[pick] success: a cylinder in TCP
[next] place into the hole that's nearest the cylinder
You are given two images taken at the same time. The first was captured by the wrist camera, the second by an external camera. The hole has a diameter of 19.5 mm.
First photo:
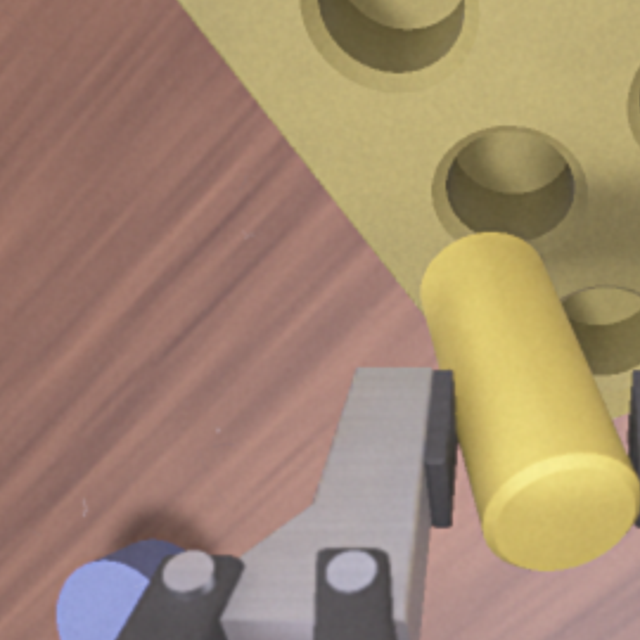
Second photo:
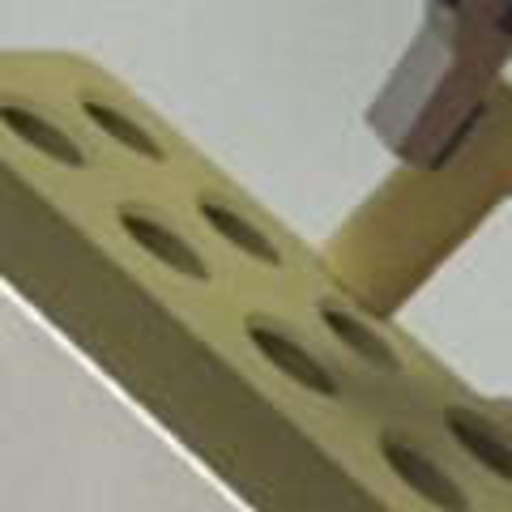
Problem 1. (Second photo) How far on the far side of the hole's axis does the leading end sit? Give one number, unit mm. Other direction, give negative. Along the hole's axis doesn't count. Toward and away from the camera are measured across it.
-5.0
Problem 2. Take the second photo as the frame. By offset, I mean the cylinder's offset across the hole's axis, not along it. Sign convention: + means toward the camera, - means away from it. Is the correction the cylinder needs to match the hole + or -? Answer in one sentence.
The correction is -.
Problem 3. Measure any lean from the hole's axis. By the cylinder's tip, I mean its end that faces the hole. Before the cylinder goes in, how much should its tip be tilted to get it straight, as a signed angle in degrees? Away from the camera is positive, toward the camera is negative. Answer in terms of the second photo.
+12°
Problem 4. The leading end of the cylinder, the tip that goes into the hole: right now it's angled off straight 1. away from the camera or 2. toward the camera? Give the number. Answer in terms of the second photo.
2
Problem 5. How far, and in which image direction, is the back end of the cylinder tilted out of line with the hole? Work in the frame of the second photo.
7° to the right
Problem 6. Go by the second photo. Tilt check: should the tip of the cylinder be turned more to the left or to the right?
right
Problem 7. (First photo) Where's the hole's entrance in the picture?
(510, 196)
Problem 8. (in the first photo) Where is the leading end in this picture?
(482, 283)
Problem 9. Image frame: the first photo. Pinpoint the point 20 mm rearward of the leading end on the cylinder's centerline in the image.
(513, 371)
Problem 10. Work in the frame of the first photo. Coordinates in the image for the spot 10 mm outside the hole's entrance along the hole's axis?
(508, 234)
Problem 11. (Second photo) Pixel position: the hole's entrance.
(298, 355)
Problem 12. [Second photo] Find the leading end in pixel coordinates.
(347, 289)
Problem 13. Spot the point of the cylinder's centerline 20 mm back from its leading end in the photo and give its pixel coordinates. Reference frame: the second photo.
(426, 206)
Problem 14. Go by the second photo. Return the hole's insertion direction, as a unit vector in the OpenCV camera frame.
[-0.56, 0.78, 0.28]
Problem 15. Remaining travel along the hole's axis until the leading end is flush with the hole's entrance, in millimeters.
16.9 mm
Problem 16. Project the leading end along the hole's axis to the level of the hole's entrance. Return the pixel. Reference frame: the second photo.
(293, 363)
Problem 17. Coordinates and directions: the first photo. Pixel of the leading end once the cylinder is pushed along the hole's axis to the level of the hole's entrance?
(487, 216)
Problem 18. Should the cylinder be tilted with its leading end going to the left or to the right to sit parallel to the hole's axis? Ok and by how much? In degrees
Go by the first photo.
13° right
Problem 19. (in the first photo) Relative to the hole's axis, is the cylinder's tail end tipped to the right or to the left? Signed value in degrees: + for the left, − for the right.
-13
